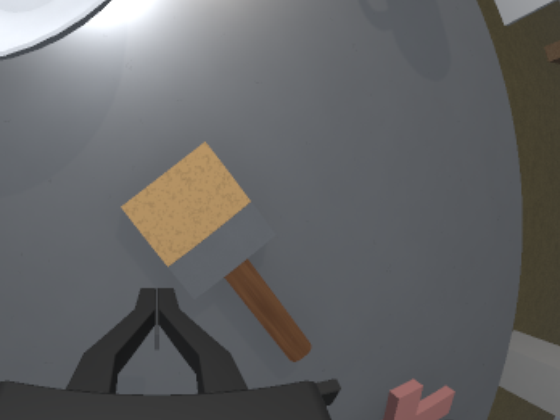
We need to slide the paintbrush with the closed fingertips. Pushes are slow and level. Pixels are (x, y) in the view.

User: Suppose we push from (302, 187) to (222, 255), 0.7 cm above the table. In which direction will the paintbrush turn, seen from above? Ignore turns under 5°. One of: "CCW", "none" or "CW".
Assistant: none
